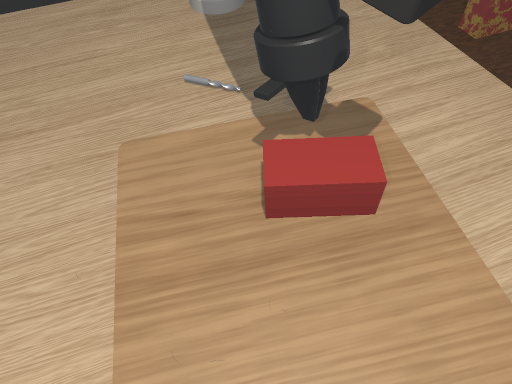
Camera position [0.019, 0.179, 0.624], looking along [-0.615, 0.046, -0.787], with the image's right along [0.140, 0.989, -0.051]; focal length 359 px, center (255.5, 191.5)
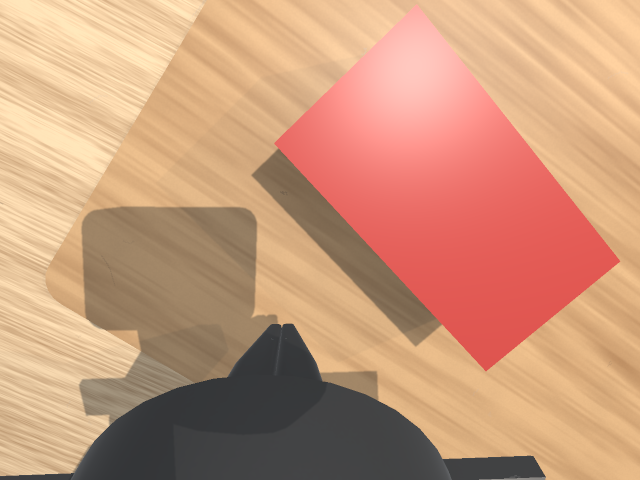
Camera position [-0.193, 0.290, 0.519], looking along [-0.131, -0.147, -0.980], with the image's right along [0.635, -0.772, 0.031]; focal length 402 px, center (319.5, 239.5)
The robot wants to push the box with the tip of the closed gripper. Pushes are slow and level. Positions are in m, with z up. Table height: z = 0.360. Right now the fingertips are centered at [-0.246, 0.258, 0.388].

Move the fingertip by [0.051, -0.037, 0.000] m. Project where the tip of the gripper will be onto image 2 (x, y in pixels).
[458, 292]

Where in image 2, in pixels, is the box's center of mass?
[431, 197]

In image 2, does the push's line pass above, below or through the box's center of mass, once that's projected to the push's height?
Below it

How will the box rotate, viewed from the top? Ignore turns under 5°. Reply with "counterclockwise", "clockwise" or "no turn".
counterclockwise

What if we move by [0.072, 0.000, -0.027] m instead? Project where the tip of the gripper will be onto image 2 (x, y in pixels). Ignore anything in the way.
[400, 175]

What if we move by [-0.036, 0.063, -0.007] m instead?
[80, 299]

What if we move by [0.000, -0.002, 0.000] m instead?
[287, 342]
